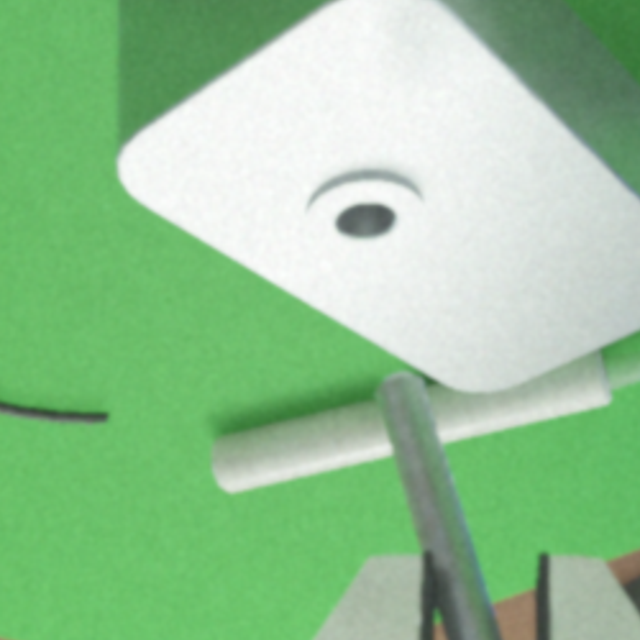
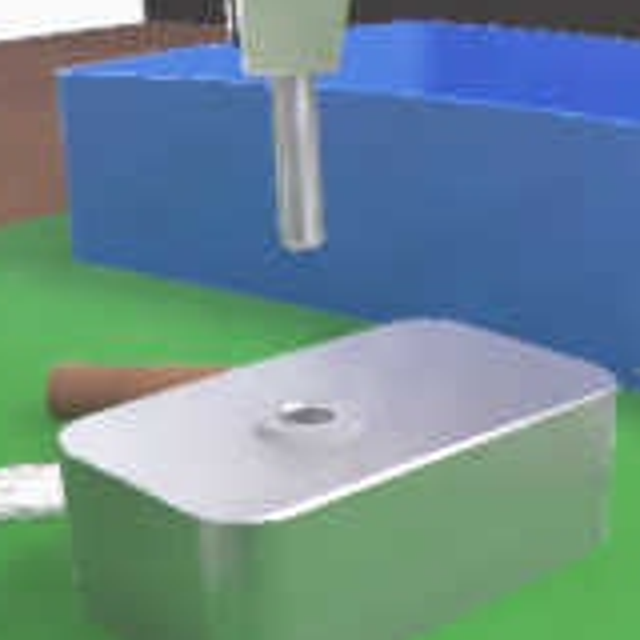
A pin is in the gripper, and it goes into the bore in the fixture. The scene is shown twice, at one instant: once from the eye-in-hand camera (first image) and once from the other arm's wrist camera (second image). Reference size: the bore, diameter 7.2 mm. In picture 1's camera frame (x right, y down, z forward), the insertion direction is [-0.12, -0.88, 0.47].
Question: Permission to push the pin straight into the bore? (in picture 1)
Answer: No. Tilt the pin's rear end 9 degrees to the left, pivoting on its tip. Move the pin 1.4 mm to the left. Then push it straight in.
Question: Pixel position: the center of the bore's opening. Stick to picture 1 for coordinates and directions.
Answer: [366, 221]
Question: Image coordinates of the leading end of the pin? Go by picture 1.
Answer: [397, 381]
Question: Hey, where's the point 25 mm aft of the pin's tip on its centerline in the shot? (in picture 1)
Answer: [459, 589]
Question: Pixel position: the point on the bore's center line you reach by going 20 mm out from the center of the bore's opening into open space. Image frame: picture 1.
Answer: [382, 368]
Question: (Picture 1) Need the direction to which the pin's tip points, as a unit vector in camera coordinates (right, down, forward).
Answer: [-0.27, -0.85, 0.46]
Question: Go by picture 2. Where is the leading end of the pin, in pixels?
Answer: [302, 247]
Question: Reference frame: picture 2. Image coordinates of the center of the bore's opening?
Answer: [307, 413]
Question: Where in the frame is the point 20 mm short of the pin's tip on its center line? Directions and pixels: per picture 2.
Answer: [293, 88]
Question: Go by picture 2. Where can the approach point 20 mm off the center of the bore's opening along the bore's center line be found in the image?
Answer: [303, 264]
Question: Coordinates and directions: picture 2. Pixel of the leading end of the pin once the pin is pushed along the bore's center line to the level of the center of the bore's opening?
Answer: [307, 409]
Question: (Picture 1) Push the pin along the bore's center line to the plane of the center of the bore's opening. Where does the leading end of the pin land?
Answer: [378, 221]
